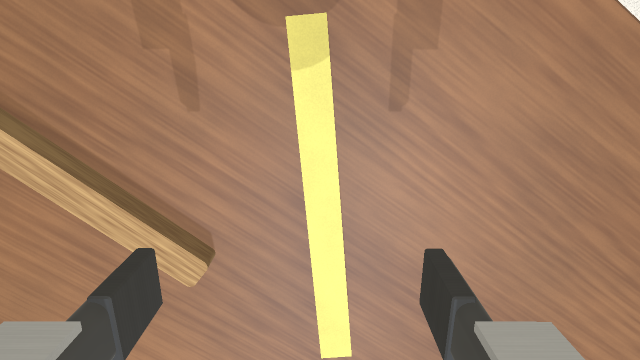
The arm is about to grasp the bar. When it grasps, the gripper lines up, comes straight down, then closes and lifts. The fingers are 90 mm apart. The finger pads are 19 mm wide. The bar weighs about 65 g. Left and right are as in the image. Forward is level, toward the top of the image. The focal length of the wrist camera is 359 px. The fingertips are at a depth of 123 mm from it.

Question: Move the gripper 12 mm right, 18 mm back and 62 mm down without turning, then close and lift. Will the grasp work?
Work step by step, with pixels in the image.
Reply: Open fingertips: [236, 240] and [408, 240]
Their height above the table: 15 mm
Way in: clear.
The fingers overlap it by 10 mm from their tips.
Width at the pads: 17 mm
Once gripped, the pads press on it head-on.
Weight: about 65 g
Center of mass: [323, 202], 20 mm horizontally from the middle of where it's gripped
The pads can hold that.
Answer: Yes
